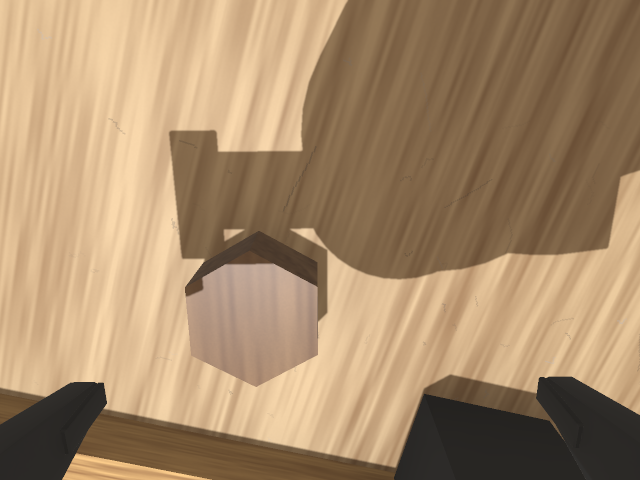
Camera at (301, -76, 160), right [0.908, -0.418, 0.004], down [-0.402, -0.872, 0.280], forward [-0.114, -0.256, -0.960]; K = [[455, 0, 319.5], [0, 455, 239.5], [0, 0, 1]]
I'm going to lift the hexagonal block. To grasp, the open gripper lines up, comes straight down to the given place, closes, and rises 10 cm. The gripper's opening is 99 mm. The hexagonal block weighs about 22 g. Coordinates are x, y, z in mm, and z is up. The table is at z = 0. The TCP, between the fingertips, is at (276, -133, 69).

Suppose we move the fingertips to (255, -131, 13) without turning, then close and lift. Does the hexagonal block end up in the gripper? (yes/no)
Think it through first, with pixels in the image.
Open fingertips: (123, 313) and (405, 310)
Their height above the table: 13 mm
Way in: clear.
The fingers overlap it by 11 mm from their tips.
Width at the pads: 41 mm
Once gripped, the pads press on it head-on.
Weight: about 22 g
Center of mass: (257, 306), 2 mm horizontally from the middle of where it's gripped
The pads can hold that.
Answer: yes
